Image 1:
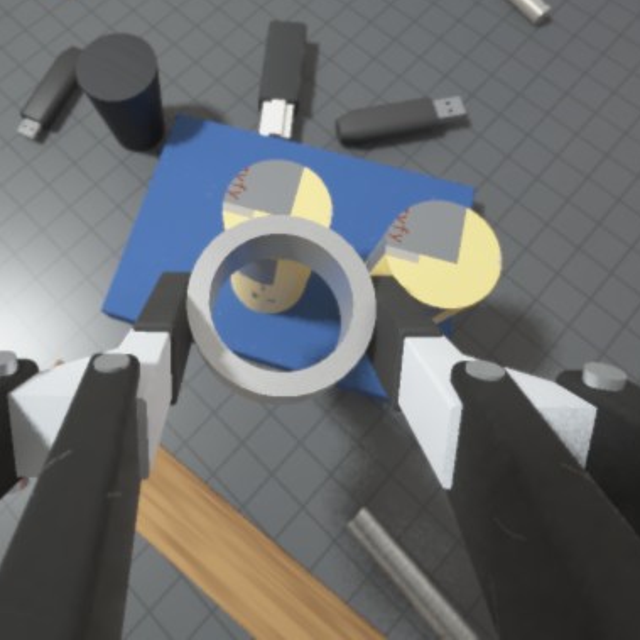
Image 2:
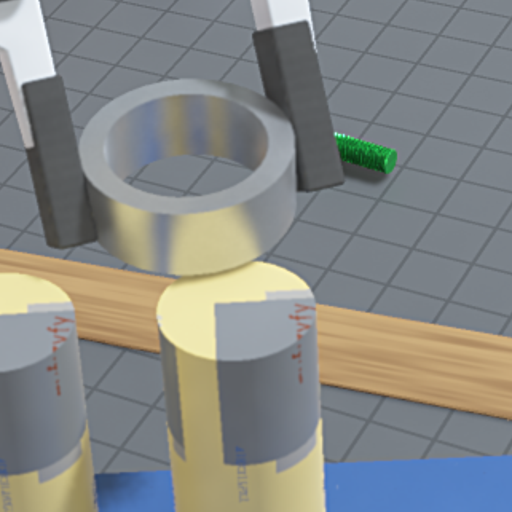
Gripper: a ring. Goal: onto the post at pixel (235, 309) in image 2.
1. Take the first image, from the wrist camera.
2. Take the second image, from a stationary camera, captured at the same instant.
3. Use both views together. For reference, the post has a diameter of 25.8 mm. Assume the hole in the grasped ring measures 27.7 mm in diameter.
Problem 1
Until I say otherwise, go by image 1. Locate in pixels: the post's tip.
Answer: (277, 208)
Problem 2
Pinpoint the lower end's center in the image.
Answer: (276, 318)
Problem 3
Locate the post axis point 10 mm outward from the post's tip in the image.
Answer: (279, 189)
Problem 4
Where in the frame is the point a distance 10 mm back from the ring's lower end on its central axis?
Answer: (279, 304)
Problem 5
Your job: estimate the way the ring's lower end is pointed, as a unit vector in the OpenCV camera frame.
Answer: [0.02, 0.39, 0.92]
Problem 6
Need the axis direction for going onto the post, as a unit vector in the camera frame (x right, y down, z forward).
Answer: [0.03, 0.33, 0.94]
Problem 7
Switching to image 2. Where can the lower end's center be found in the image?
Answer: (190, 205)
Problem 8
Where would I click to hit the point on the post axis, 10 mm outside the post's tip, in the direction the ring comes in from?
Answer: (232, 260)
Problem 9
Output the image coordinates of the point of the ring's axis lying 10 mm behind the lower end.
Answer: (187, 160)
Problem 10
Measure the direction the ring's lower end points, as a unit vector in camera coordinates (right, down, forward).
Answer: [0.11, 0.78, 0.61]
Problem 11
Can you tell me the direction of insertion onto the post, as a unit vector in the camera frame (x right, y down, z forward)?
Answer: [0.12, 0.82, 0.55]
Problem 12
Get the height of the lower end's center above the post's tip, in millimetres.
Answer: 2 mm
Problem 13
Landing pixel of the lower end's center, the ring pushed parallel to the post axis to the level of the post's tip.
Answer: (191, 216)
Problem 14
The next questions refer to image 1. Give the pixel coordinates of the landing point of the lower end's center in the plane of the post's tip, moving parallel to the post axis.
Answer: (276, 320)
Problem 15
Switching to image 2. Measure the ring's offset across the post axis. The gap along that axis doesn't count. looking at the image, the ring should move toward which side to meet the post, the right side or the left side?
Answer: the right side
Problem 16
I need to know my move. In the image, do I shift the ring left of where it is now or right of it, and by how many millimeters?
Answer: Right of it, 6 mm
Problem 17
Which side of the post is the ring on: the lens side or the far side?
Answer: the far side
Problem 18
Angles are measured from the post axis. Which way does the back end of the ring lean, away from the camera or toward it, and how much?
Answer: Toward the camera, 4.1 degrees.
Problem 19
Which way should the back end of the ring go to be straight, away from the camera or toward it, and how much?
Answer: Away from the camera, 4.1 degrees.
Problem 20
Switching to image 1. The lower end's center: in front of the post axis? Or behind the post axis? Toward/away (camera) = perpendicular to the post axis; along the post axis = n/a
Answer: in front
